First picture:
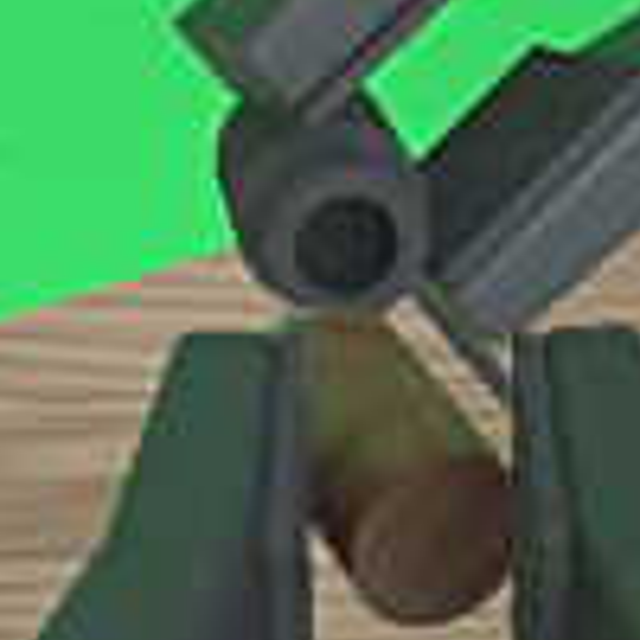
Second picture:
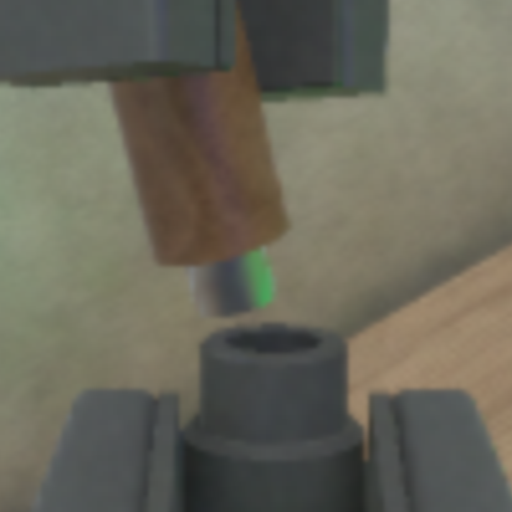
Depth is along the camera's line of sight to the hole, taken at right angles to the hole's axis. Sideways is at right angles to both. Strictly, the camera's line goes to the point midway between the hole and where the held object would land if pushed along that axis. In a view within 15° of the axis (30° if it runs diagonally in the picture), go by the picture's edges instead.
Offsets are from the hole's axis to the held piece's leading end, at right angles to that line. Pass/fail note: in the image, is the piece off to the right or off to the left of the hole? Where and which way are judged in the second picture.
Off to the left
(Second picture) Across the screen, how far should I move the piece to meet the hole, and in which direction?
3.1 mm to the right
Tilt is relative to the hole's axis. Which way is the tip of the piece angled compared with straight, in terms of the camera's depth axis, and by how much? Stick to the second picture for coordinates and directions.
Away from the camera, 5°
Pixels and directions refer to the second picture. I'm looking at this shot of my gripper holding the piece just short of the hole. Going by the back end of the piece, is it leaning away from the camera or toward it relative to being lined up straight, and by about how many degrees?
Toward the camera, 5°
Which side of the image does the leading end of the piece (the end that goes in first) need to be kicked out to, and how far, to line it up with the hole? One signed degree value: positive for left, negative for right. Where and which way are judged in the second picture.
13°
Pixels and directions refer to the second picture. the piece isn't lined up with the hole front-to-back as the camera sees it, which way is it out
back, away from the camera
